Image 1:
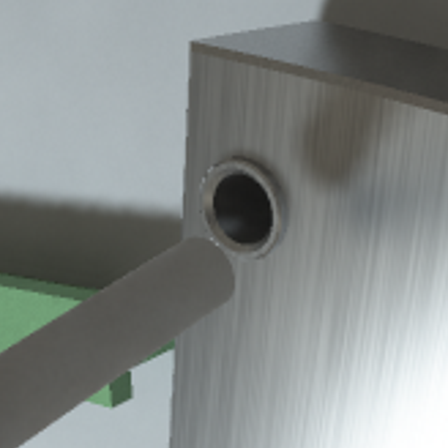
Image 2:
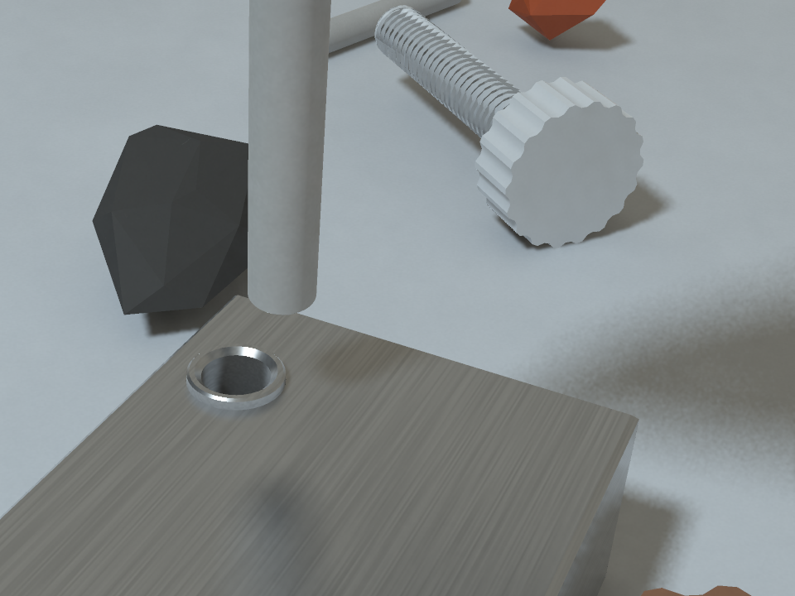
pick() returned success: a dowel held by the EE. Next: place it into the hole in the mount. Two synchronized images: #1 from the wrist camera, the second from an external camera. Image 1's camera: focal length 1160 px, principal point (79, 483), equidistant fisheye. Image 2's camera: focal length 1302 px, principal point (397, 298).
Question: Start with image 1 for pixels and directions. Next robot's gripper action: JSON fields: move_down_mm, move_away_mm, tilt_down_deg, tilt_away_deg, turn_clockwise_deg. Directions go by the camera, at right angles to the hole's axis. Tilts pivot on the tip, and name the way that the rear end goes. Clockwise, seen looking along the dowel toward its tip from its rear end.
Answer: {"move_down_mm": -6.2, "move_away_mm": 6.2, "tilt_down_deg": -7, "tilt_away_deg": -1, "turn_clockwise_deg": 0}
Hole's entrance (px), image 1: (237, 210)
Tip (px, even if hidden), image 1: (206, 270)
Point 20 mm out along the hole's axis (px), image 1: (147, 243)
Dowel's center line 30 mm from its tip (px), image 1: (55, 369)
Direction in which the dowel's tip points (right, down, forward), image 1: [0.66, -0.50, 0.56]
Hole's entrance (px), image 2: (236, 370)
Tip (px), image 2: (282, 295)
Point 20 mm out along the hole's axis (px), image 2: (236, 260)
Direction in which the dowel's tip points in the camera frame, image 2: [-0.08, 0.76, 0.64]
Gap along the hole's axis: 18 mm
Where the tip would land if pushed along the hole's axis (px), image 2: (279, 392)
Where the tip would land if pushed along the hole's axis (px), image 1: (283, 238)
